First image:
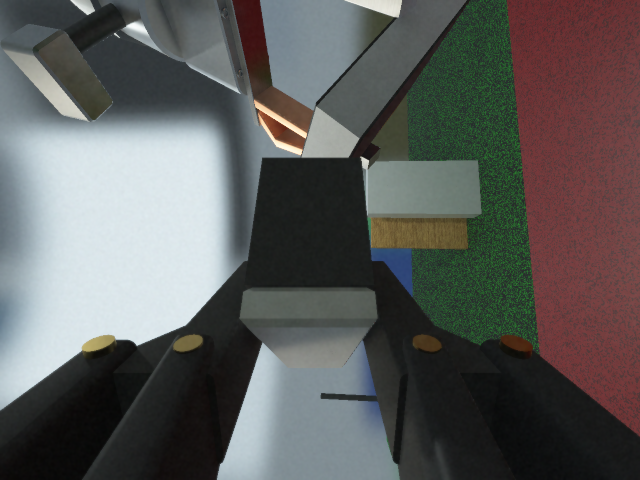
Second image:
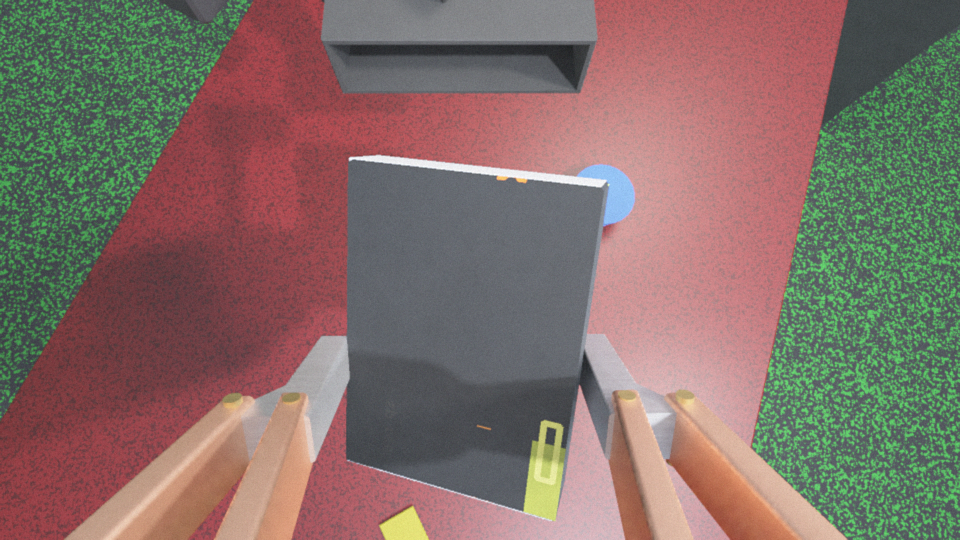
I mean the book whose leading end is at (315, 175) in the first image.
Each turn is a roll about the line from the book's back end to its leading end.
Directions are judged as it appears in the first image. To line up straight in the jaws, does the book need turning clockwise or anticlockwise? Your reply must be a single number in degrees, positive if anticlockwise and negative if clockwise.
18
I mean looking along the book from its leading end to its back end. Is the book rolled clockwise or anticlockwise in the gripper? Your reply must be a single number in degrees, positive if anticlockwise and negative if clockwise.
-18
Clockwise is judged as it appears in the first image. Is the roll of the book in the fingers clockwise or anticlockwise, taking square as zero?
Clockwise
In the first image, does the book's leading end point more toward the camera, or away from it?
Toward
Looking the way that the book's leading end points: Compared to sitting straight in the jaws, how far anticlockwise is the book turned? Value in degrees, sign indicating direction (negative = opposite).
18
